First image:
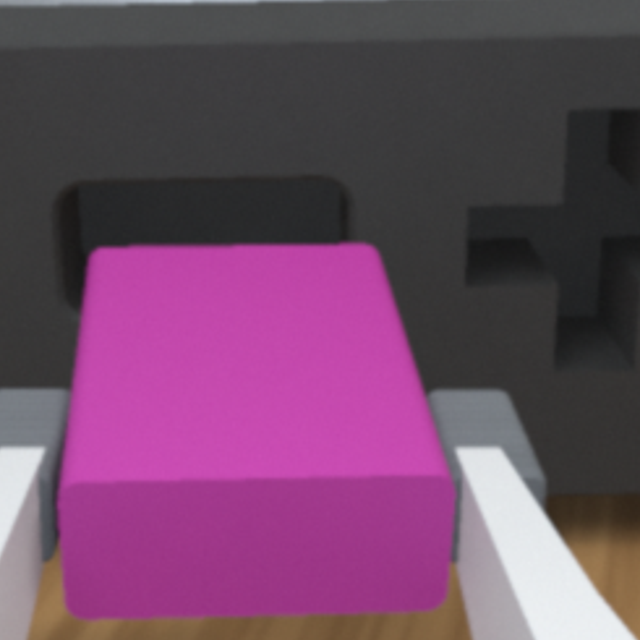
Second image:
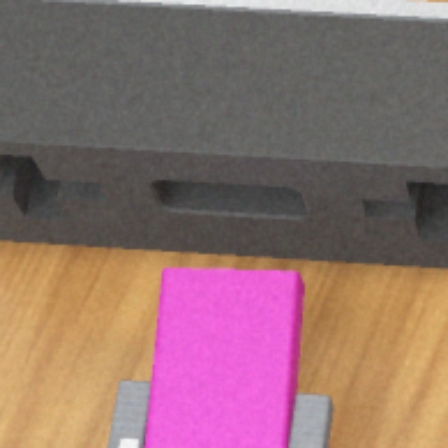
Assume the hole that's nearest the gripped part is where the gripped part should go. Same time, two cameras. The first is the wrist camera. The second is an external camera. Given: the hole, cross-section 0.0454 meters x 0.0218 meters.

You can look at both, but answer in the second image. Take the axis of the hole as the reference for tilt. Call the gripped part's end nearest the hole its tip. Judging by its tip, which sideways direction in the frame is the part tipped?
Left

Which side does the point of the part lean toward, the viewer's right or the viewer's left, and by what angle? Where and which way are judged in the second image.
The viewer's left, 4°

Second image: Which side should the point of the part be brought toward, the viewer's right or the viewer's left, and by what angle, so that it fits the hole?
The viewer's right, 4°

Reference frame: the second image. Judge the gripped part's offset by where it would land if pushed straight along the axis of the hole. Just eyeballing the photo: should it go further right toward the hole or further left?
It should go further left.

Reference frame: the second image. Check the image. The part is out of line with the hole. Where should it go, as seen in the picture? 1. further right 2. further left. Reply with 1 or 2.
2

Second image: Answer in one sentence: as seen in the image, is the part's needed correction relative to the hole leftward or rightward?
Its needed correction is leftward.

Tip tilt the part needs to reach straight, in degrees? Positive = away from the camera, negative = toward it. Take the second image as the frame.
+6°

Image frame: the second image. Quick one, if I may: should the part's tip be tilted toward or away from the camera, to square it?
Away
